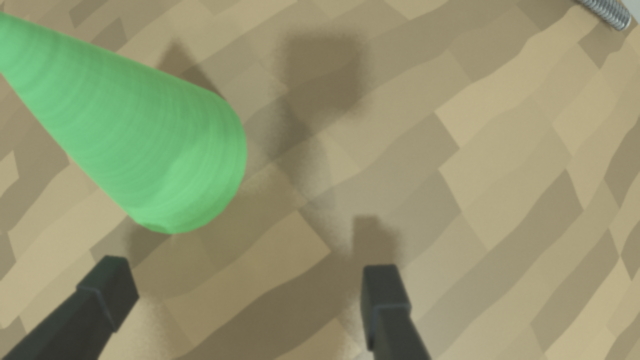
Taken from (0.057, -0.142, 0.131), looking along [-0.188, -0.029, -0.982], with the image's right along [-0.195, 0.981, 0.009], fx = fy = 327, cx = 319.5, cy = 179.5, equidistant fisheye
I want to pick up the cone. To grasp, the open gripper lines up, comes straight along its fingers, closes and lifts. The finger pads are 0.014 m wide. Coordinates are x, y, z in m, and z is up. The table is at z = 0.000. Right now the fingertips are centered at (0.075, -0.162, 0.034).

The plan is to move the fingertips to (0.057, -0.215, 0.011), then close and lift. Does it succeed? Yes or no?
No
